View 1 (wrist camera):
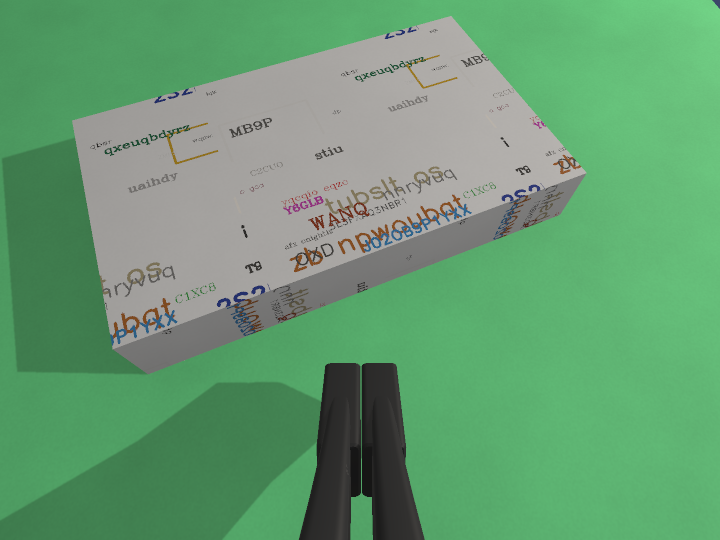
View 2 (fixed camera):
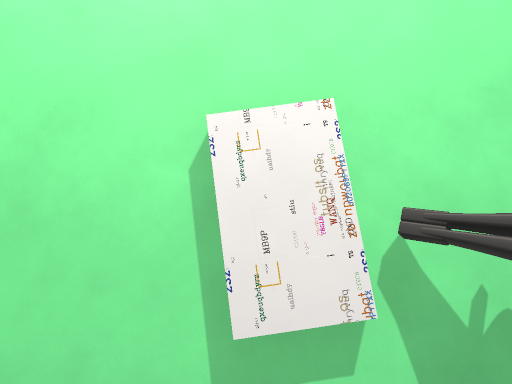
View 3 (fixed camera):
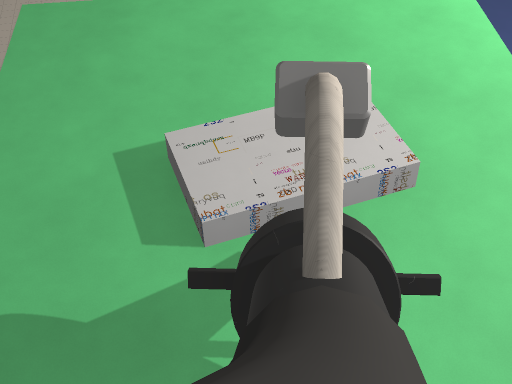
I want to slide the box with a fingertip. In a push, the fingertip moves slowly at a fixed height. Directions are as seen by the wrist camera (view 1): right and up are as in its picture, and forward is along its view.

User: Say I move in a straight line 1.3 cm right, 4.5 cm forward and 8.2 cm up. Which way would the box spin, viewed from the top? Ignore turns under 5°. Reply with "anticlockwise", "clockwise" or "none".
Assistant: anticlockwise

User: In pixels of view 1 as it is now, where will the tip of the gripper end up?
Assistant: (398, 123)

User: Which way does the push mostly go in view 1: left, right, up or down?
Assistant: up

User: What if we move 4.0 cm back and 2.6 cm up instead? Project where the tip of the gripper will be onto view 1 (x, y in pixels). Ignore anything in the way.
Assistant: (361, 295)

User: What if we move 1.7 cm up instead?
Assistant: (360, 320)
